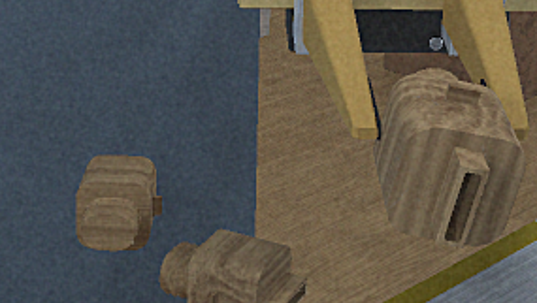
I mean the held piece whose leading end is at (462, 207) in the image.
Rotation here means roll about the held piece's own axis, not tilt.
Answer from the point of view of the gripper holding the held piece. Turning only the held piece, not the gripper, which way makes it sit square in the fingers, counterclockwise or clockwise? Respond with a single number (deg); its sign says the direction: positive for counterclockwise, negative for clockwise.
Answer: -12

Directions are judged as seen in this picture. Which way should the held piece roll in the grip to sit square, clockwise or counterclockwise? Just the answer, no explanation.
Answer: Counterclockwise

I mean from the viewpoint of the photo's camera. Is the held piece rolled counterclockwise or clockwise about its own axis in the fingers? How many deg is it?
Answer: 12° clockwise

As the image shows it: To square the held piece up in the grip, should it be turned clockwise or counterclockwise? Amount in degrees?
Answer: 12° counterclockwise
